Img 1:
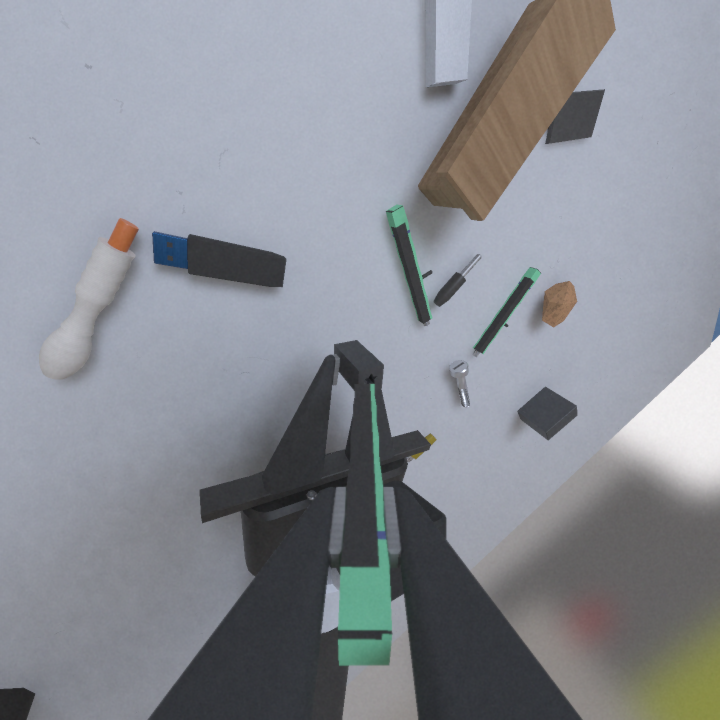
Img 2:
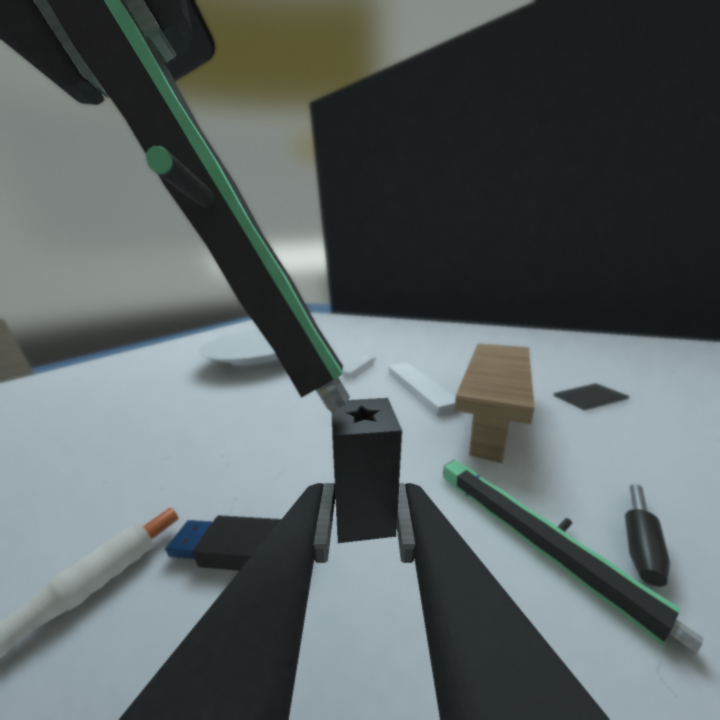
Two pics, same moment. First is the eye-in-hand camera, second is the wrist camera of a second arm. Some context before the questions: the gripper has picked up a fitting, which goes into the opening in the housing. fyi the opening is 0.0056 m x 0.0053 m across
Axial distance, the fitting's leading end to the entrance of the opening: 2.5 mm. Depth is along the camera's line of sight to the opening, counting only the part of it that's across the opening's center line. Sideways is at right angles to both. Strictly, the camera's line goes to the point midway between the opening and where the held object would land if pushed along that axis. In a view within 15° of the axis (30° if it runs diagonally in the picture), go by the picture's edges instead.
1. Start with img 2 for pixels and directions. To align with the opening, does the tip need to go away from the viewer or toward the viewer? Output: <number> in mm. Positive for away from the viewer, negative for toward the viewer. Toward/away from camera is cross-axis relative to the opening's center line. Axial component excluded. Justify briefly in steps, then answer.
Img 2: tip at (339,405), opening at (363,414)
Img 1: tip at (364,387), opening at (370,380)
Let g be the gap along the axis, d the offset away from img 2's camera, and s the offset to the right in img 2
s ≈ -4.1 mm
In img 2 it looks 1.5 mm out along the axis: 0.86 g + 0.51 d + 0.02 s = 1.5
In img 1 it looks 0.4 mm out along the axis: 0.71 g - 0.53 d + 0.47 s = 0.4
Solving: g = 2.5 mm, d = -1.1 mm
So: 1.1

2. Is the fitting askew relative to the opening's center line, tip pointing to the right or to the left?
right

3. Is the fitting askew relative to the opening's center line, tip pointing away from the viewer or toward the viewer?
toward
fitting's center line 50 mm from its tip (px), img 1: (364,483)
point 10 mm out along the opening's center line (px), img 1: (384,394)
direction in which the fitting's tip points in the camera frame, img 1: [0.00, -0.37, 0.93]
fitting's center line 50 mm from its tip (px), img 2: (146,92)
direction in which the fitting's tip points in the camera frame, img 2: [0.49, 0.85, 0.21]
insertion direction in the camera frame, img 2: [0.00, 0.93, 0.38]
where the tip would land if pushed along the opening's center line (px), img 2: (339,418)
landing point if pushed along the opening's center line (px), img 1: (361,384)
